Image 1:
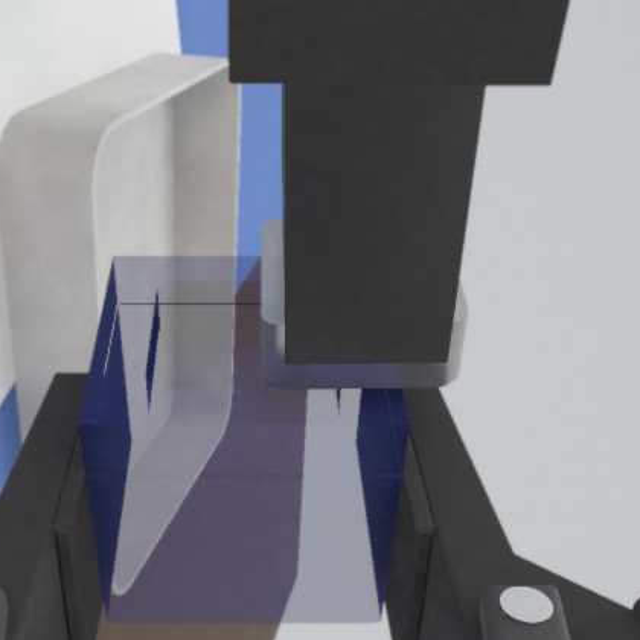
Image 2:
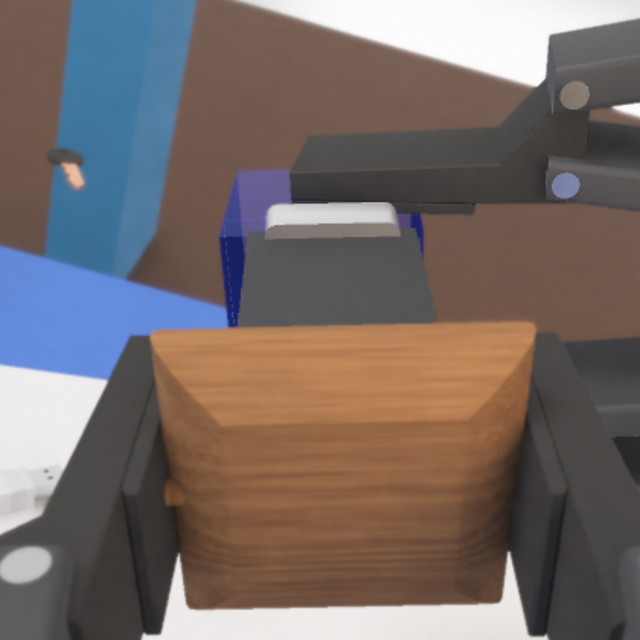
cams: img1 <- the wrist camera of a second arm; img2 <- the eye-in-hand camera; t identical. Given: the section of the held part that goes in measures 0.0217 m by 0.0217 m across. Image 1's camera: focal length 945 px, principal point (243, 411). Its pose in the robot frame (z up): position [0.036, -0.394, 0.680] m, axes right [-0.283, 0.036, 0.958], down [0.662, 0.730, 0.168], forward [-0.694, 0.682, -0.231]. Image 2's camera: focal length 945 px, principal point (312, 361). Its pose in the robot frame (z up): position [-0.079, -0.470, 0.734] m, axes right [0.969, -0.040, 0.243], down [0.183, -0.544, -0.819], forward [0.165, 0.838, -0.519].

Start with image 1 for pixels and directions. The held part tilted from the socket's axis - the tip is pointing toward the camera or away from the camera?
Away

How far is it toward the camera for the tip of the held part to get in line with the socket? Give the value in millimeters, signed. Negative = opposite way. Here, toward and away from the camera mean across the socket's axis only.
-0.8

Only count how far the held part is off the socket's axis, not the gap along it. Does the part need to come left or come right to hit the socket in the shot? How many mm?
Left, 13.2 mm

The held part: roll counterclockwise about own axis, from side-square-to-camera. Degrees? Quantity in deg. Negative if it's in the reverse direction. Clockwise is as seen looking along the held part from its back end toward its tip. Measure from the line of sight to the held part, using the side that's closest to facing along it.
6

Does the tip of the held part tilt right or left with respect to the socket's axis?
Right

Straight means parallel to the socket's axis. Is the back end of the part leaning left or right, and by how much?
Left, 2°

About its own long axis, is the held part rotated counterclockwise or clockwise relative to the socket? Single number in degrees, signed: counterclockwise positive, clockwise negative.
-1

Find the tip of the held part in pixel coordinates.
(354, 332)

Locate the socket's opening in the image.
(243, 330)

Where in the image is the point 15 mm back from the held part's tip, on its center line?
(361, 220)

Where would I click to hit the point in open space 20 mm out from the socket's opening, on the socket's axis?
(243, 174)

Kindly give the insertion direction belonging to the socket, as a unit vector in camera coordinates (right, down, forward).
[0.00, 0.77, 0.63]

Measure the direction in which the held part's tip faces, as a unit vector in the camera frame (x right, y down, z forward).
[0.03, 0.75, 0.66]

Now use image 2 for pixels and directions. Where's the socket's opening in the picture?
(324, 323)

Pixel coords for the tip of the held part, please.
(331, 259)

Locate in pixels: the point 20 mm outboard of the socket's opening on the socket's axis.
(323, 382)

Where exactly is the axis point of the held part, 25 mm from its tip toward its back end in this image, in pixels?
(335, 333)

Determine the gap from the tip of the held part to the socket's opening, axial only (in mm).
0.8

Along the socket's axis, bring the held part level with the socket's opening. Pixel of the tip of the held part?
(331, 257)

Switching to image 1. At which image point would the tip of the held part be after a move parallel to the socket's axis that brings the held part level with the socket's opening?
(354, 338)

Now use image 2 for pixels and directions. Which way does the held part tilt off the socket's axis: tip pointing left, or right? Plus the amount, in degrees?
2° left

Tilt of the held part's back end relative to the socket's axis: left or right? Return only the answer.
Right
